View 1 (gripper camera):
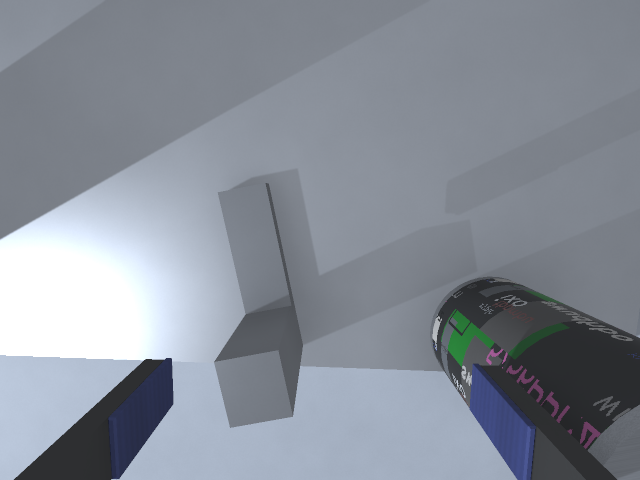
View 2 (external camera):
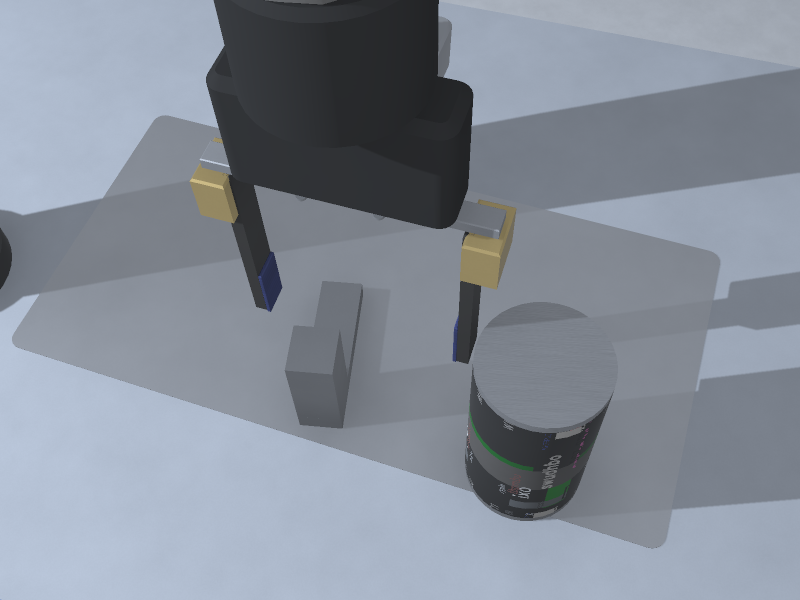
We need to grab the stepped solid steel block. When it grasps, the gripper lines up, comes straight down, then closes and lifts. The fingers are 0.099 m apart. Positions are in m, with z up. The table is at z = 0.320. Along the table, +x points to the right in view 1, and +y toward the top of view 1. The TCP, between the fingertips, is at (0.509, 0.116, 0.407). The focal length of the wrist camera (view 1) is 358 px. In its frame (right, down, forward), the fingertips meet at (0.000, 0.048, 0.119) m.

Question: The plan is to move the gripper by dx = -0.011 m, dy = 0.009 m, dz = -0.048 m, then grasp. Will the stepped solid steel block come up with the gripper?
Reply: No

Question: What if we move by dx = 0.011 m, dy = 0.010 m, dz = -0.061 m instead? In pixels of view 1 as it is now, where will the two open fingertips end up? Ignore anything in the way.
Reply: (245, 298) and (444, 301)

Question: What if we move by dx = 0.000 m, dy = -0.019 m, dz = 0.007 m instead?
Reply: (167, 448) and (475, 454)

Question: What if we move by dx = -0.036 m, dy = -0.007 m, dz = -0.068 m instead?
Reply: (160, 327) and (348, 330)

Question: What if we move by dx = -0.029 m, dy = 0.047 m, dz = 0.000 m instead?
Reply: (77, 240) and (387, 245)

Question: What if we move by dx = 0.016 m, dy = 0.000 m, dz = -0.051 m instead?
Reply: (250, 325) and (460, 329)

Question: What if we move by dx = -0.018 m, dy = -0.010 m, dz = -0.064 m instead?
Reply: (191, 334) and (384, 338)

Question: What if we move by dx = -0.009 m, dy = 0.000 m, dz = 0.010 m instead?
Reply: (130, 396) and (452, 402)
